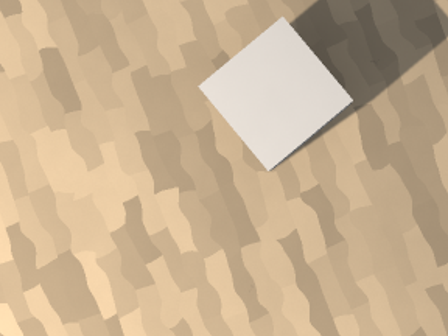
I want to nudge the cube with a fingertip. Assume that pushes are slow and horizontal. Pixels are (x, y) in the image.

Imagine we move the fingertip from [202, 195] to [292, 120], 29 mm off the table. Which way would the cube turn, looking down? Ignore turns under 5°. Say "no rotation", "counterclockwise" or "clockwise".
counterclockwise
